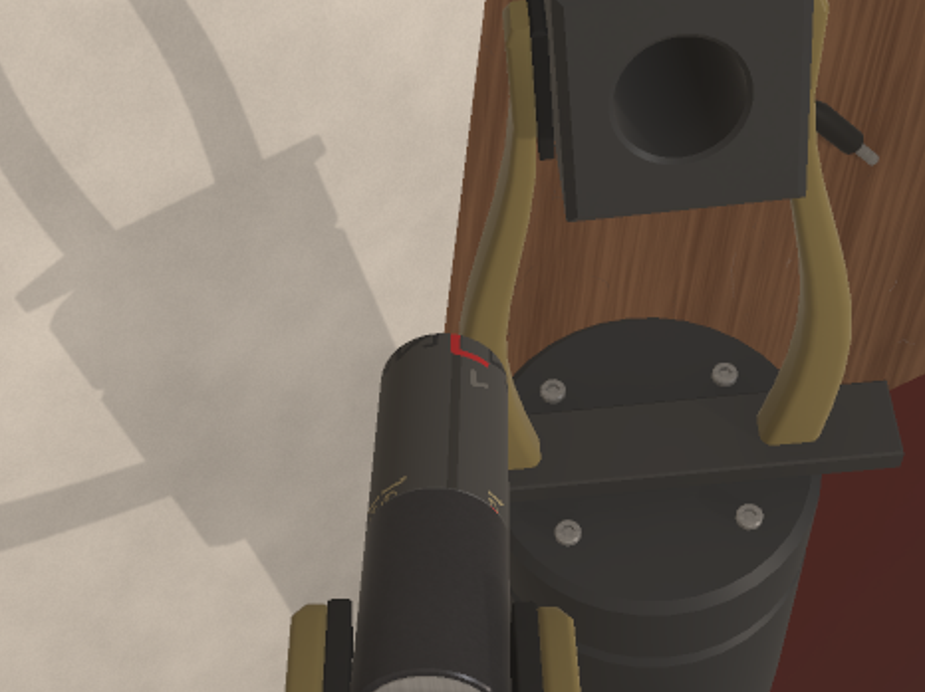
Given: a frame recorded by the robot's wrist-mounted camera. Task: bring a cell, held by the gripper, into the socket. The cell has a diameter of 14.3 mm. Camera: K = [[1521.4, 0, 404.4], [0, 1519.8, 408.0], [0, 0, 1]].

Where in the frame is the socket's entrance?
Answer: (680, 101)
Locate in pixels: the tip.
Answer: (444, 383)
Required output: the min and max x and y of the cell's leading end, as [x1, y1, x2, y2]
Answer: [381, 331, 507, 432]
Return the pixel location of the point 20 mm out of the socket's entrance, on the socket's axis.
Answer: (705, 185)
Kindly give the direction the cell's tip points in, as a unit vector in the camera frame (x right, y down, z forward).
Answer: [0.05, -0.61, 0.79]
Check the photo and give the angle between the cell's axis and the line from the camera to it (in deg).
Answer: 37°
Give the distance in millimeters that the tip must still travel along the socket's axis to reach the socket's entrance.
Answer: 27.2 mm
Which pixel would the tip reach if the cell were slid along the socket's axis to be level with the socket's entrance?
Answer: (441, 253)
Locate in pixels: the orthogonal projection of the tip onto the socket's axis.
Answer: (716, 220)
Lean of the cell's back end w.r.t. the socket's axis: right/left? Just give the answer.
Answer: left
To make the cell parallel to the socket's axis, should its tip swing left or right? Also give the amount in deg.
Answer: left, 2°
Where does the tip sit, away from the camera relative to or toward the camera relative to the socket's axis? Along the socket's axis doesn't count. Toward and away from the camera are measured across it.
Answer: away
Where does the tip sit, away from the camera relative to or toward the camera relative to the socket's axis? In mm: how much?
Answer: away, 15.8 mm
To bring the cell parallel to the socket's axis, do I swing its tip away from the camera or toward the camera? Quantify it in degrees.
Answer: toward, 1°
